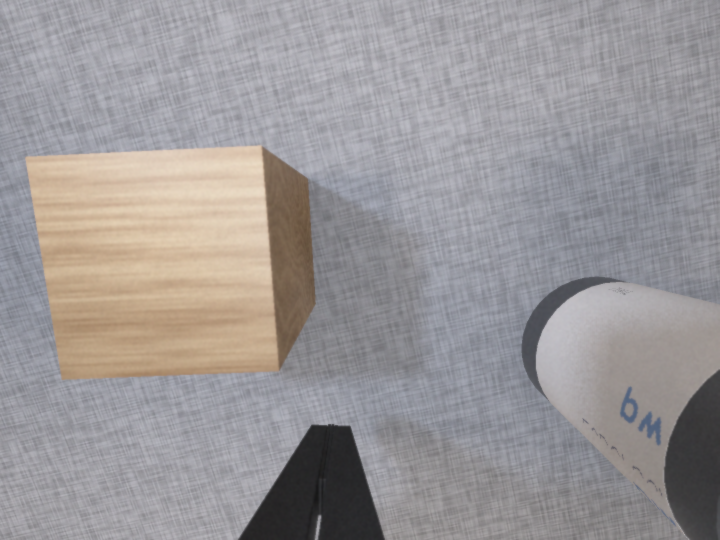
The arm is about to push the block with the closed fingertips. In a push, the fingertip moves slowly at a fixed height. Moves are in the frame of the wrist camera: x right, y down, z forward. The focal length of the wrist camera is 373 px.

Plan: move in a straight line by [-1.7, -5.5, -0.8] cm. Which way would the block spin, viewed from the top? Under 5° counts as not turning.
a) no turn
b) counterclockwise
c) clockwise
b
